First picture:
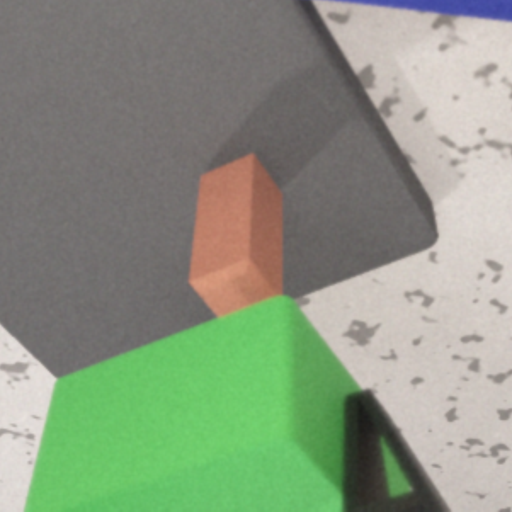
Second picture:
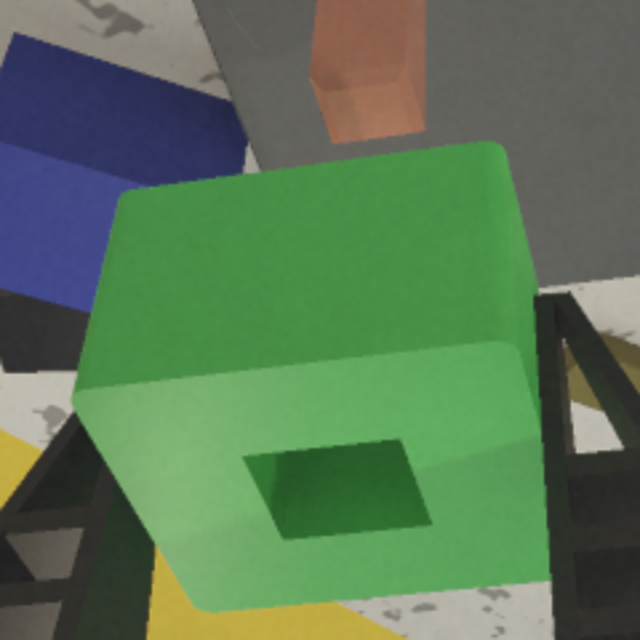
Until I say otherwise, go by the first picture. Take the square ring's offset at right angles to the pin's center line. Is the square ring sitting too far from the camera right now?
No
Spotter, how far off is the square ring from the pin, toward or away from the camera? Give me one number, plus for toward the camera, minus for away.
+1.1 mm
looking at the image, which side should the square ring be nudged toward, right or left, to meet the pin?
left
